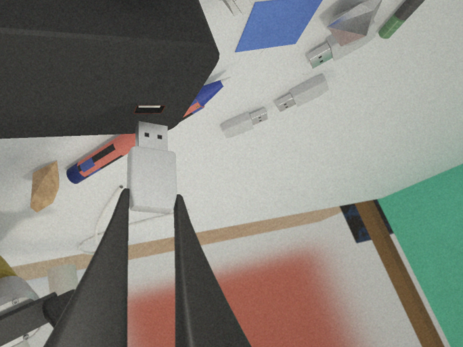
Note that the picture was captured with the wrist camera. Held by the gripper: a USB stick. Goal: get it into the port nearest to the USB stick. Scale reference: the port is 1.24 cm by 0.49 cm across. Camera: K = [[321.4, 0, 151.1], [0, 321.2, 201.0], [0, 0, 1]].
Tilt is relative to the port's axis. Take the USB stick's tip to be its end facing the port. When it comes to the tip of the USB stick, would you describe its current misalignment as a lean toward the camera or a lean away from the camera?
Away
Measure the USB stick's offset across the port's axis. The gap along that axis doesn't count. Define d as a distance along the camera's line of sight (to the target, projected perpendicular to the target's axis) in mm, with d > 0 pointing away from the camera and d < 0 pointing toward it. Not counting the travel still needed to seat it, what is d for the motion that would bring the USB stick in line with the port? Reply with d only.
5.3
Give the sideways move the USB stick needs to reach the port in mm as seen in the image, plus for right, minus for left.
+1.0 mm
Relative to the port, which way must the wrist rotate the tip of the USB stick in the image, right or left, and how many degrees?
Left, 13 degrees
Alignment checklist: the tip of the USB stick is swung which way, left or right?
right
